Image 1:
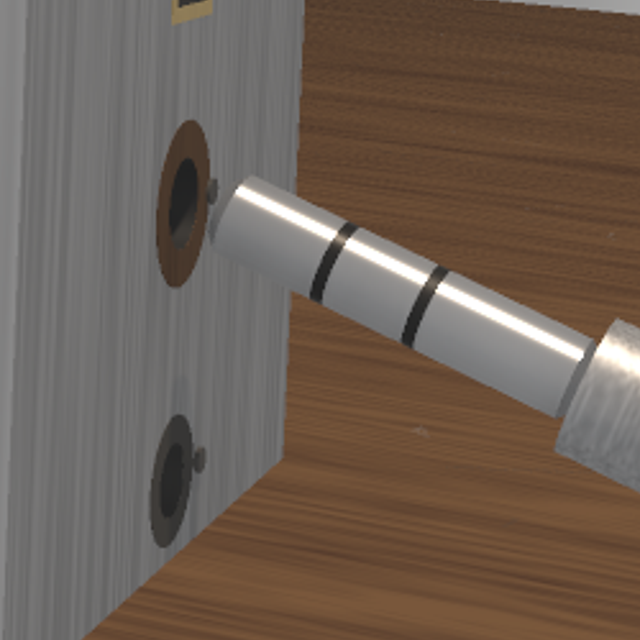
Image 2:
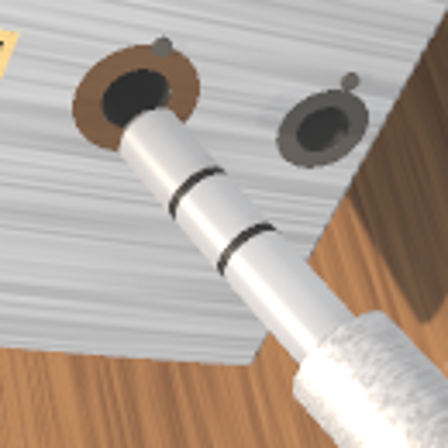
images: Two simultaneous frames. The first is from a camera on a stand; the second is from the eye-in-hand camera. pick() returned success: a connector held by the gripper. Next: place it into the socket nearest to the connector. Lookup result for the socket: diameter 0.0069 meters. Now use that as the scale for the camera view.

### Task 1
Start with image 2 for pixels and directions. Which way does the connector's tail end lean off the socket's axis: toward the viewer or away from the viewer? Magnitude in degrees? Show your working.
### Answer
If it were straight, the connector would be seen about 42° from end-on
It's seen about 58° from end-on
Its tail end leans 58 - 42 = 16° away from the viewer, so its tip points toward the viewer
Answer: Away, 16°
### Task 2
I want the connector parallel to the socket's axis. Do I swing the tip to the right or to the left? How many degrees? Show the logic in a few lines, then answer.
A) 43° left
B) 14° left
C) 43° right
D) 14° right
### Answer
Tip at [142, 128]
30 mm back along its center line: [341, 355]
If it were straight, that would be at [246, 357]
The difference has a component of 88.1 px to the right
At about 11.98 px/mm, that's 88.1 / 11.98 = 7.4 mm
Its tail end leans asin(7.4 / 30) = 14° that way, so its tip points to the left
Answer: D
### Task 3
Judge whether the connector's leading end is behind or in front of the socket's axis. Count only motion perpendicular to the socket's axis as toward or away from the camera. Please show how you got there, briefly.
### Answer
Image 2: tip at [142, 128], socket at [136, 98]
Image 1: tip at [222, 208], socket at [183, 203]
Let g be the gap along the axis, d the offset away from image 2's camera, and s the offset to the right in image 2
s ≈ -0.6 mm
In image 2 it looks 2.7 mm out along the axis: 0.66 g + 0.75 d = 2.7
In image 1 it looks 2.9 mm out along the axis: 0.95 g - 0.19 d + 0.23 s = 2.9
Solving: g = 3.3 mm, d = 0.7 mm
Answer: Behind
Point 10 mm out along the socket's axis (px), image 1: [313, 215]
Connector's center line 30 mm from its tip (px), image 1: [586, 384]
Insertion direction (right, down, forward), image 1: [-0.99, -0.07, 0.15]
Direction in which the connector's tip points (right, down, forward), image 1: [-0.90, -0.42, 0.13]
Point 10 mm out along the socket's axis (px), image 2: [166, 166]
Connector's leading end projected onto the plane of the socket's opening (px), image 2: [132, 106]
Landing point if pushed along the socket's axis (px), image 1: [179, 204]
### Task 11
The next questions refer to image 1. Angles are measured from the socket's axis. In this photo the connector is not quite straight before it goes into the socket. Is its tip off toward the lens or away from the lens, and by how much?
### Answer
Toward the lens, 2°
